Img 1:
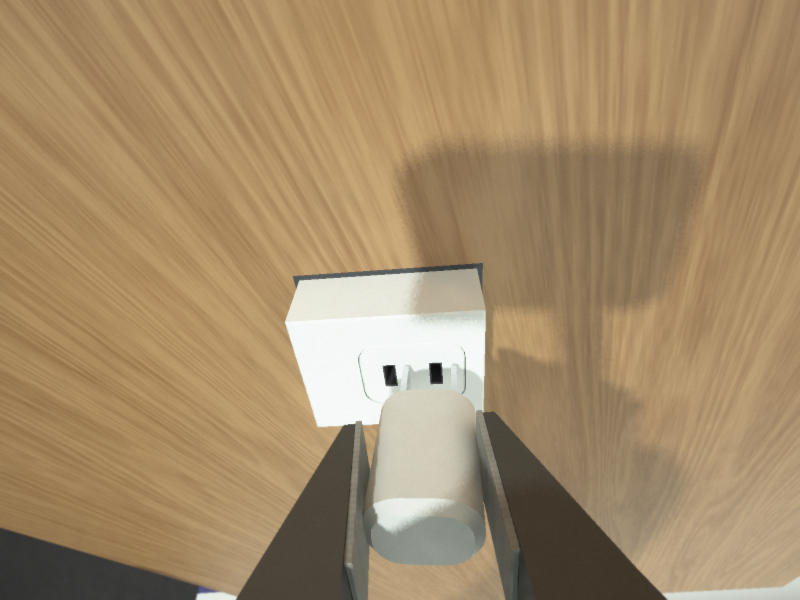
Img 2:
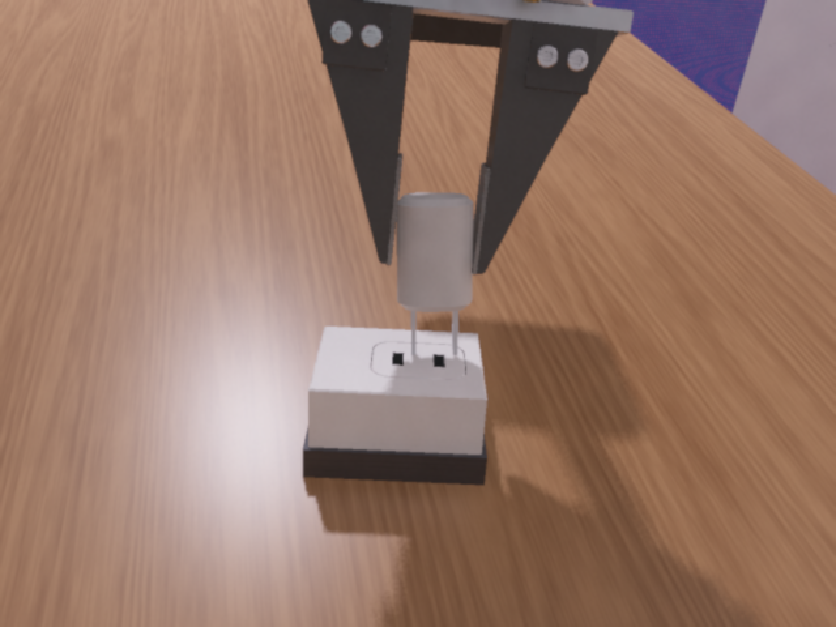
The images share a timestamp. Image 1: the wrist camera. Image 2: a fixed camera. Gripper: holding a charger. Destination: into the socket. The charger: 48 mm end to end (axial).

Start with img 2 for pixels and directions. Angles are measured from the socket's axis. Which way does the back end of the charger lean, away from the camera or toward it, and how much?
Away from the camera, 8.5 degrees.
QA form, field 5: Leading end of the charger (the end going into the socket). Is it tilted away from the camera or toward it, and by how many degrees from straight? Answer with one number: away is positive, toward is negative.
-8.5°
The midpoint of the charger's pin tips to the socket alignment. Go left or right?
Left
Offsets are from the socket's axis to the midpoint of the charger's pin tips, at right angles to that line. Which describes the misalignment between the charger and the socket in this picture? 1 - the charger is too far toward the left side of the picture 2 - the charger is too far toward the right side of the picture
2
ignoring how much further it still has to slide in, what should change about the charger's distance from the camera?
make it closer
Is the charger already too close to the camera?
No
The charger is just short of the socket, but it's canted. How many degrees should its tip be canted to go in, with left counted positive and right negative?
+3.4°
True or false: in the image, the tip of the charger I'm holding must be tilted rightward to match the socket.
False
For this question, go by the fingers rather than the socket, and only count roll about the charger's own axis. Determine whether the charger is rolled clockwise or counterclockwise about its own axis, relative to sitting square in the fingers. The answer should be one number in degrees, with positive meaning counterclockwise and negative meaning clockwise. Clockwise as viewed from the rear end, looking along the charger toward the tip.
0.0
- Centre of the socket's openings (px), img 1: (413, 374)
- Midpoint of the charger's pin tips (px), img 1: (430, 374)
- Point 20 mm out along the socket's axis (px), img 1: (413, 434)
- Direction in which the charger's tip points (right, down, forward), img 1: [0.09, -0.47, 0.88]
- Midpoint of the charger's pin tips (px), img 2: (434, 352)
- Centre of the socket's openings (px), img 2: (418, 359)
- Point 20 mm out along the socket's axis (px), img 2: (421, 300)
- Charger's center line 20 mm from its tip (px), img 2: (434, 289)
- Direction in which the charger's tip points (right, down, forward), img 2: [0.00, 0.96, 0.28]
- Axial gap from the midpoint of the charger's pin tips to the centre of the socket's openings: 2 mm
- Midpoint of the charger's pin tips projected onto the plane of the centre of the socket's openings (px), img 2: (433, 358)
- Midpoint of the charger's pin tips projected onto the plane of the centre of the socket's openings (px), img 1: (430, 369)
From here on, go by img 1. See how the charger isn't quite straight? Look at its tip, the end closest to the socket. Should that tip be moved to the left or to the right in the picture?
Left
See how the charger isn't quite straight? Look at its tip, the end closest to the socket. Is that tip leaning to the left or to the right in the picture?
Right
